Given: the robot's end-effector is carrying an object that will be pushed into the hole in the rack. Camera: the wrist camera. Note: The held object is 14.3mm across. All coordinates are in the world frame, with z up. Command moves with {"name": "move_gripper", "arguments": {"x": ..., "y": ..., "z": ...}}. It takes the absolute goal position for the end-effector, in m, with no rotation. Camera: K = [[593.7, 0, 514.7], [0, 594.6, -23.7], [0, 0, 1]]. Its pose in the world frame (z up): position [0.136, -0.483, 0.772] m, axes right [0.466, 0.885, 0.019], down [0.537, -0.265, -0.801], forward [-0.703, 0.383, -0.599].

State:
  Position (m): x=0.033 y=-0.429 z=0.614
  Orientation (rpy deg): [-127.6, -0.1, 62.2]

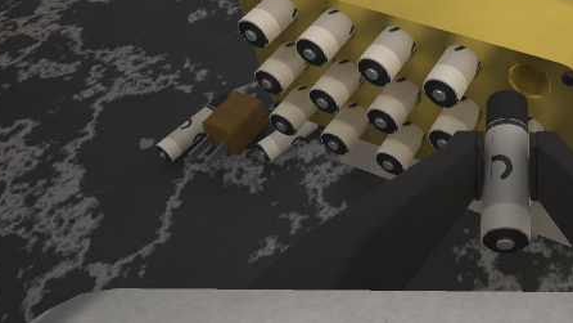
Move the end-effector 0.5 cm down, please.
{"name": "move_gripper", "arguments": {"x": 0.033, "y": -0.429, "z": 0.609}}
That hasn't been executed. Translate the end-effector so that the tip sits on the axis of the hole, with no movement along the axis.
{"name": "move_gripper", "arguments": {"x": 0.036, "y": -0.427, "z": 0.614}}
